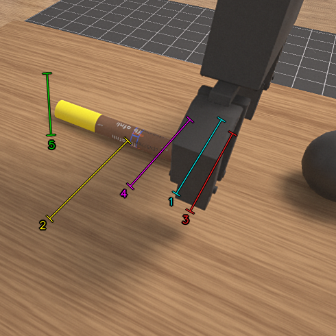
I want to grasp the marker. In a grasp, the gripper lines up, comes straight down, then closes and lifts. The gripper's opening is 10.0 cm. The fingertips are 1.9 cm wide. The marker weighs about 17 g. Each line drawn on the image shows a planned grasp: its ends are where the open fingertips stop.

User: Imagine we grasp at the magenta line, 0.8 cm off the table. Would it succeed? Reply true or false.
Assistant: true
